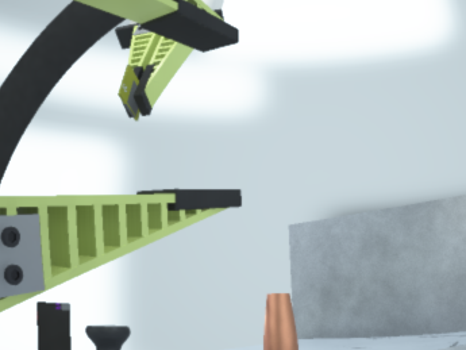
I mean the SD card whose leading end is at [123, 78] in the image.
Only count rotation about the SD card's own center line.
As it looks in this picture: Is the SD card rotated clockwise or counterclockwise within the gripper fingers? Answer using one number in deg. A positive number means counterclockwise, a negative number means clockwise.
-4
